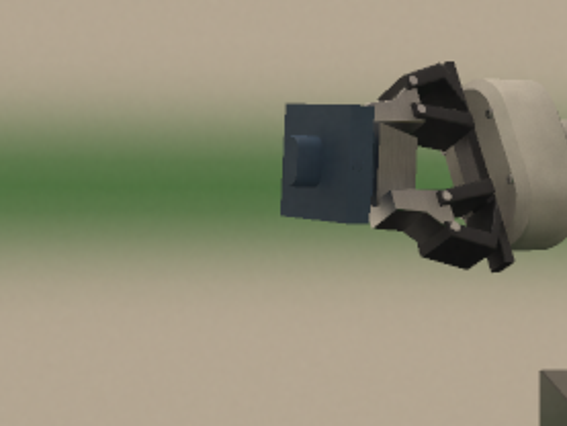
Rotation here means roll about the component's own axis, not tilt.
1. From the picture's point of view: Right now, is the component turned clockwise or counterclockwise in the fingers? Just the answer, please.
clockwise
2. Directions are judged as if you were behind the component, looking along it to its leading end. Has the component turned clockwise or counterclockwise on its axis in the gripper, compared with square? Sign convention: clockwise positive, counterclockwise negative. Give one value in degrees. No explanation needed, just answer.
-27.5
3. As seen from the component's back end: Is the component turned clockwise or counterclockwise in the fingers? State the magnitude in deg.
27.5° counterclockwise
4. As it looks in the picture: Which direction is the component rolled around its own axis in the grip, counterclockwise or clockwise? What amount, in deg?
27.5° clockwise
